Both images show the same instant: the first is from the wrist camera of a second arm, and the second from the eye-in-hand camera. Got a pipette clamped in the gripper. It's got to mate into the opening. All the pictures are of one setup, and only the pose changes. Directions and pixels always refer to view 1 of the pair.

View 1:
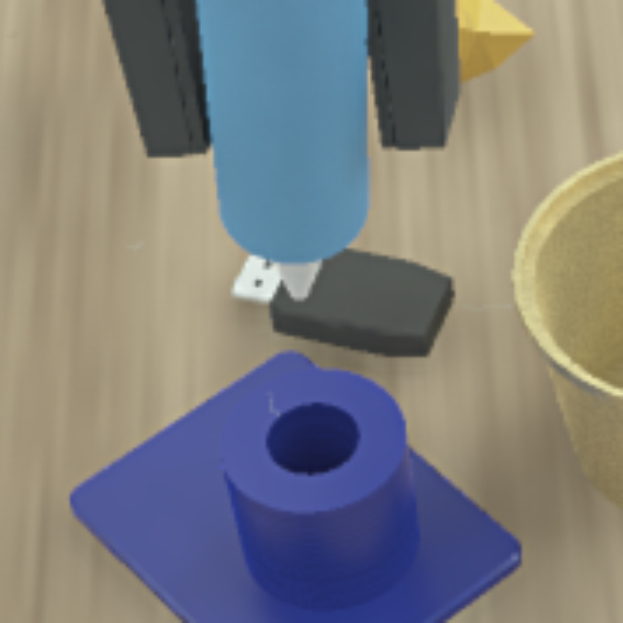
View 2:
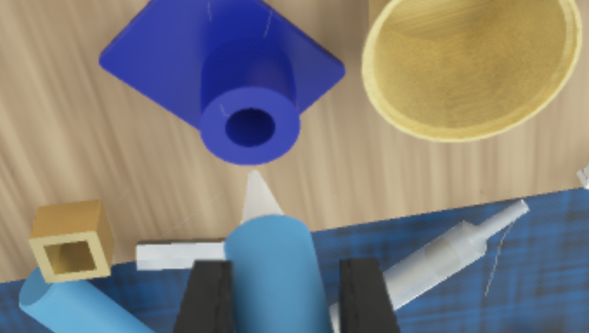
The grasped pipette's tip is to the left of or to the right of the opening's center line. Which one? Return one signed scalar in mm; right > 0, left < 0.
1.5
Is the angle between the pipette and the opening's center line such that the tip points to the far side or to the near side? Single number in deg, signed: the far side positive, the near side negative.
9
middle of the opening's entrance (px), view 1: [313, 438]
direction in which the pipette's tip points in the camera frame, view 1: [-0.06, 0.44, 0.89]

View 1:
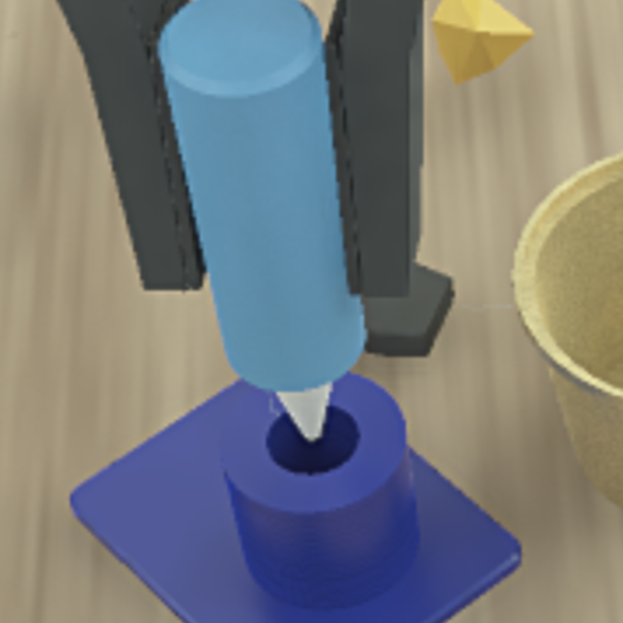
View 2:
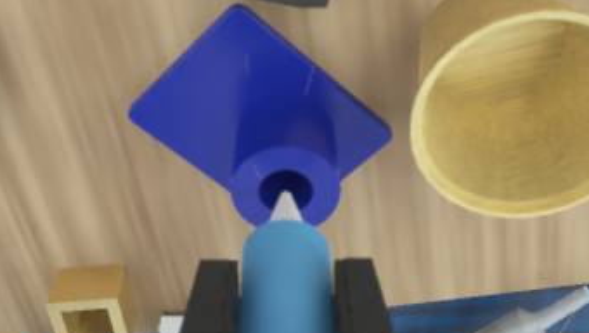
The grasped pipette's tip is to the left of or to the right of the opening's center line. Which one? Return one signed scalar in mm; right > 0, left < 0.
0.0
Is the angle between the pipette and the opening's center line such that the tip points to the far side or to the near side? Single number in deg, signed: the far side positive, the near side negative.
0
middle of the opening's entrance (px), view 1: [313, 438]
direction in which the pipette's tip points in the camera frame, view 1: [0.04, 0.57, 0.82]

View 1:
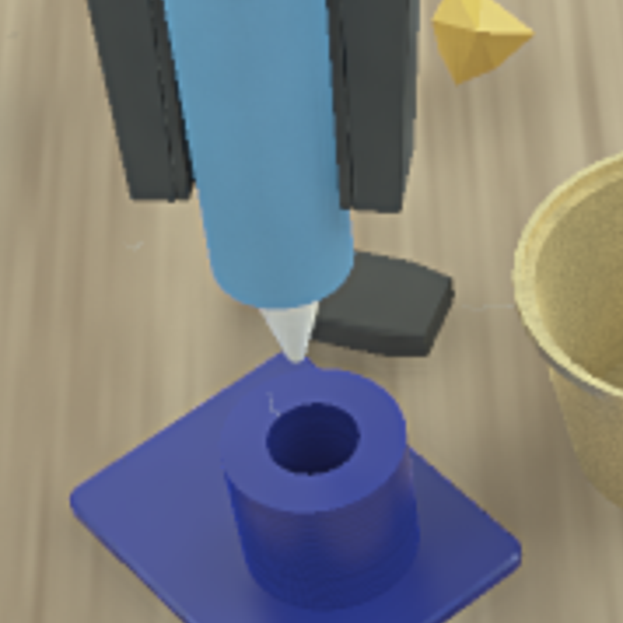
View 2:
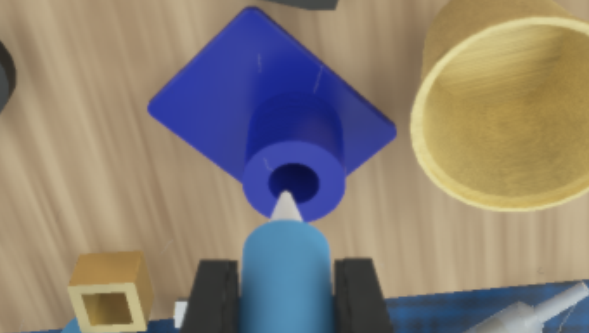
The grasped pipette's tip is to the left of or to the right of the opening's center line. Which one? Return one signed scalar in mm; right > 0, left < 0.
-0.2
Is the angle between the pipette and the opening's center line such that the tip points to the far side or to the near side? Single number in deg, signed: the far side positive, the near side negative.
0
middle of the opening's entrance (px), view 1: [313, 438]
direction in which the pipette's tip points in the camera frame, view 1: [0.01, 0.57, 0.82]

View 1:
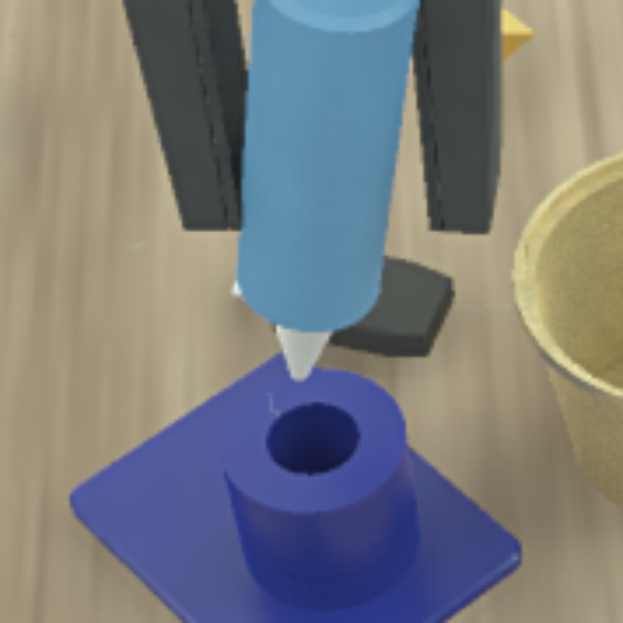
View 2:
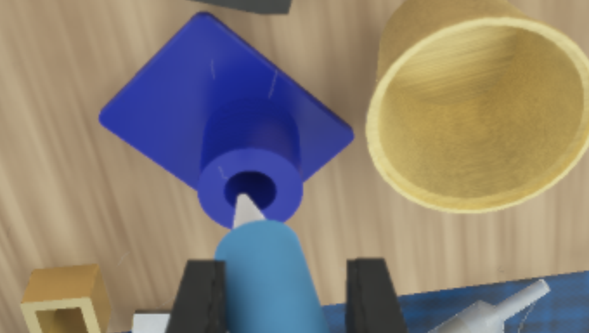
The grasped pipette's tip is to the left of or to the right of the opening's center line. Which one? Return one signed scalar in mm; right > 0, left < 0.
-0.2
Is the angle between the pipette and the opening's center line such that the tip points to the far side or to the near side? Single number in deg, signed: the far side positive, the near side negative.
3
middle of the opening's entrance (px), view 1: [313, 438]
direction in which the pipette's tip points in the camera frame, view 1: [-0.15, 0.55, 0.82]

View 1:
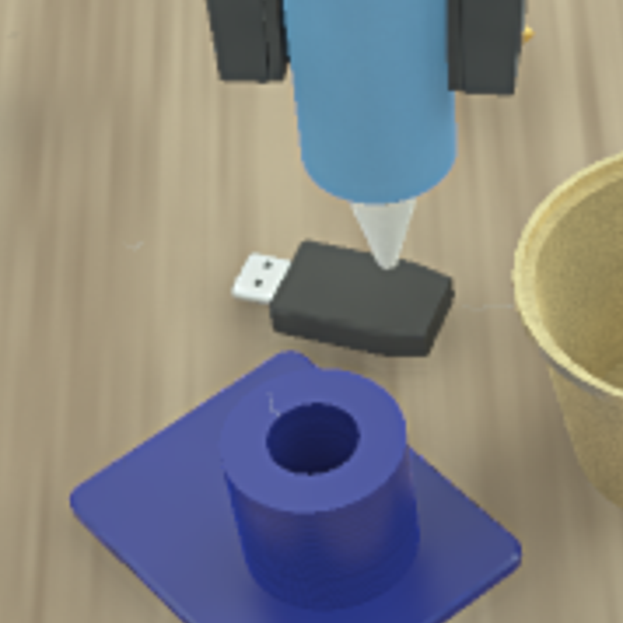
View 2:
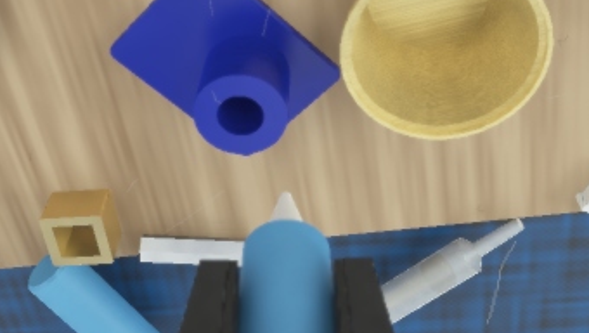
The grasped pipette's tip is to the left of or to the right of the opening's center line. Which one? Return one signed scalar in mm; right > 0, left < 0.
11.9
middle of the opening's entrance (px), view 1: [313, 438]
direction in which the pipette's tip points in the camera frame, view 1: [0.00, 0.57, 0.82]

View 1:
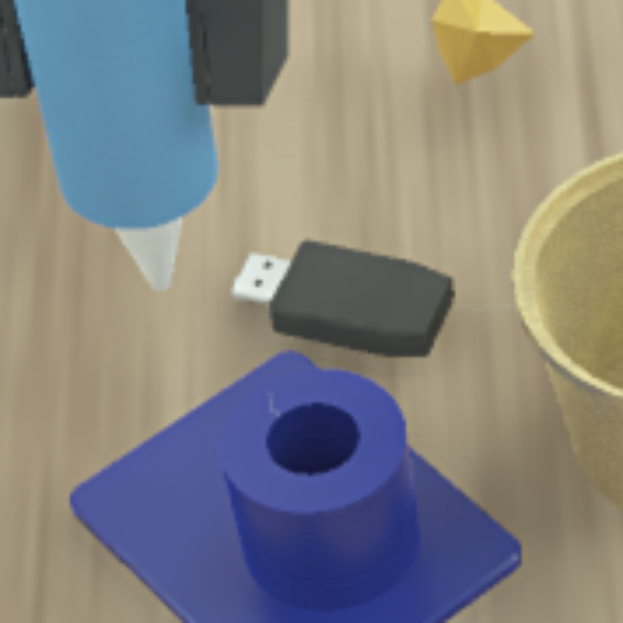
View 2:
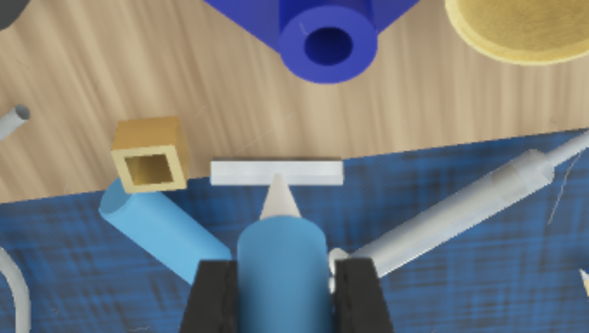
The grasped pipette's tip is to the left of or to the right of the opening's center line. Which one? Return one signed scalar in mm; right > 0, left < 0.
-13.6
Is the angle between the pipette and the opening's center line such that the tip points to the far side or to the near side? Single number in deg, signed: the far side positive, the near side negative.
2
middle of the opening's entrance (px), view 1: [313, 438]
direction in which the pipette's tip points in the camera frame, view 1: [0.00, 0.55, 0.83]
